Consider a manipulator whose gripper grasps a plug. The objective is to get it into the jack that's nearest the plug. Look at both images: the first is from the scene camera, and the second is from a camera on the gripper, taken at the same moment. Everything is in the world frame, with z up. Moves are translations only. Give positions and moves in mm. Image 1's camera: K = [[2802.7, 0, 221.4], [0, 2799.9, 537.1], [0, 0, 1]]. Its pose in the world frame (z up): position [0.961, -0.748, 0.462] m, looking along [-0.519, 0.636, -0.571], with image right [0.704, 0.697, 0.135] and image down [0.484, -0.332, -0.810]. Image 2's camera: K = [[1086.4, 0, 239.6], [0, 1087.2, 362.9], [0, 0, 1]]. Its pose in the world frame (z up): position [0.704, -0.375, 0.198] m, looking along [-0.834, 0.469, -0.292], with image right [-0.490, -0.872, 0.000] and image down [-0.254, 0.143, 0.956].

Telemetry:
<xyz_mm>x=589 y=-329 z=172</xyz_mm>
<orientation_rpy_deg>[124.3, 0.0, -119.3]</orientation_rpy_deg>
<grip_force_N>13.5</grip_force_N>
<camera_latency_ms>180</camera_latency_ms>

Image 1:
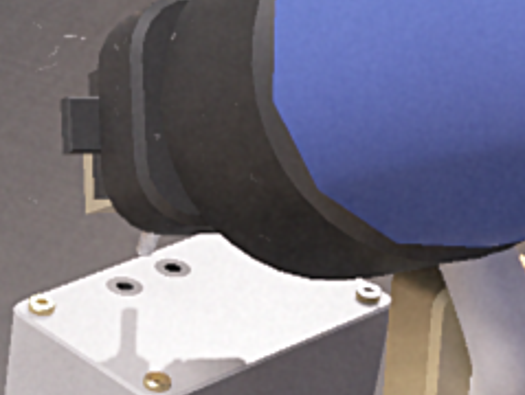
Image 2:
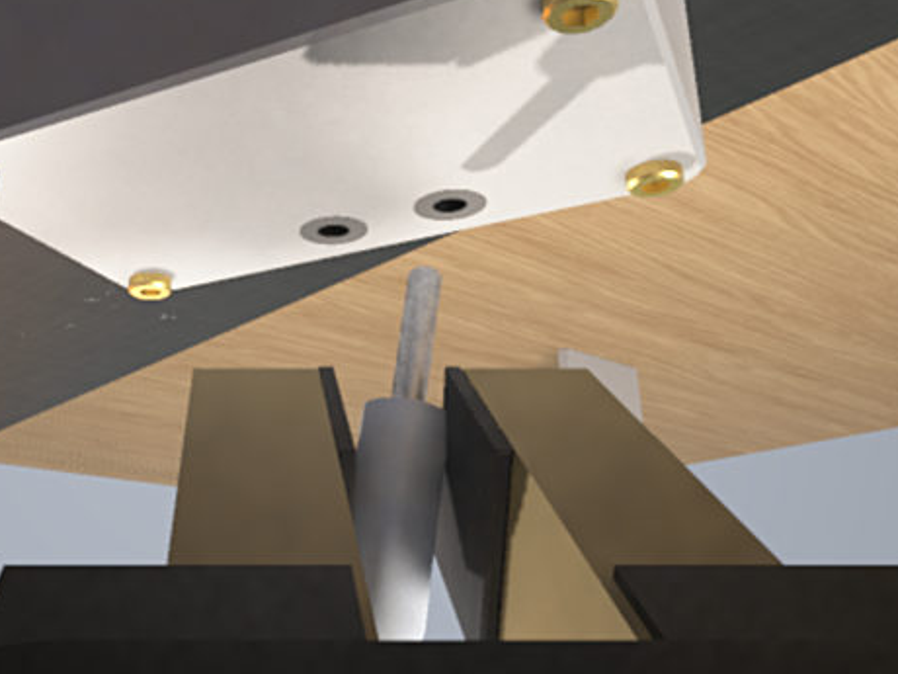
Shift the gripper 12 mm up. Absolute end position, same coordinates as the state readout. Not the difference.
x=589 y=-329 z=184
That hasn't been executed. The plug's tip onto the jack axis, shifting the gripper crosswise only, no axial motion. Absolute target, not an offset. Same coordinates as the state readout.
x=587 y=-332 z=172
